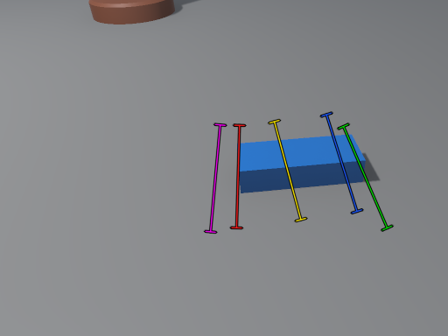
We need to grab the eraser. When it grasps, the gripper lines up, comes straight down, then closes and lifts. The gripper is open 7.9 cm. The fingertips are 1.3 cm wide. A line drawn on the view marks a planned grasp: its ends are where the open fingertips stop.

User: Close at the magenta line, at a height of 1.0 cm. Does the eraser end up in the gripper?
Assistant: No.
